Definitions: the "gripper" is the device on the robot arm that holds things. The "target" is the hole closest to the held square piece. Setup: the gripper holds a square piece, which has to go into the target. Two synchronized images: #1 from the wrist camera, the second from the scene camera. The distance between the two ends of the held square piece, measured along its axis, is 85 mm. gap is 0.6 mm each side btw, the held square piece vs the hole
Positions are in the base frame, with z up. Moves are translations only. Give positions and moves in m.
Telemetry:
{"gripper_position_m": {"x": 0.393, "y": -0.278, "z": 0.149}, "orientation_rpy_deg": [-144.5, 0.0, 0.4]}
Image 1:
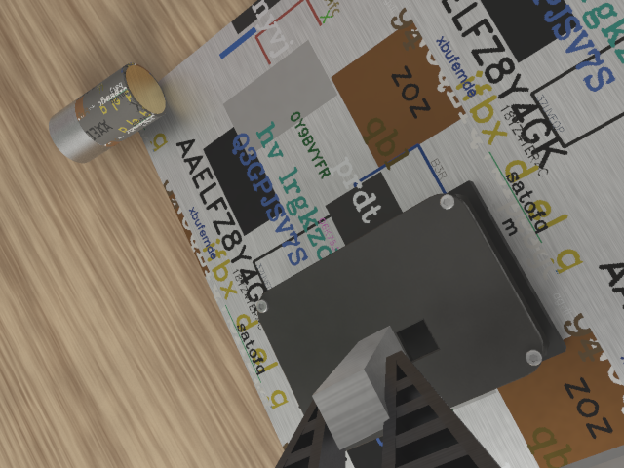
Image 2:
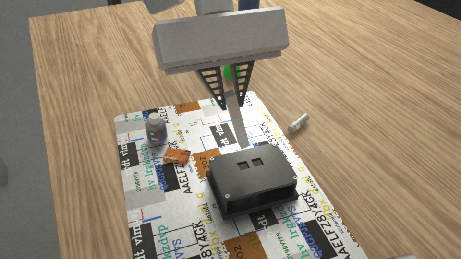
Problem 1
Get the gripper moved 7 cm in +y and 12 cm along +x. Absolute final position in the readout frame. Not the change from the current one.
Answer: {"x": 0.513, "y": -0.208, "z": 0.149}
